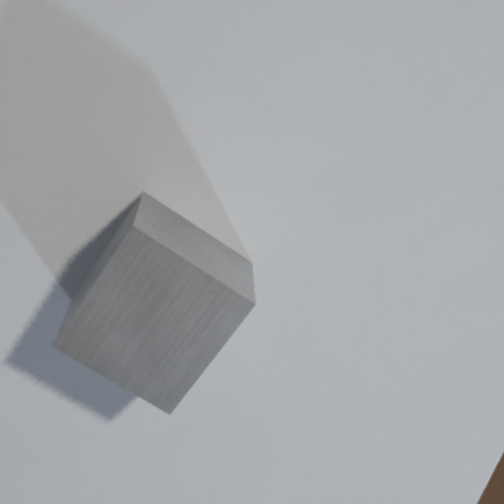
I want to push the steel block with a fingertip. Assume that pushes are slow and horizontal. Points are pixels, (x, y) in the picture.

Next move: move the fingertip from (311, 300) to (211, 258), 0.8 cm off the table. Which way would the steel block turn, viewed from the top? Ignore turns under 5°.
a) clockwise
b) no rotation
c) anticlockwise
c
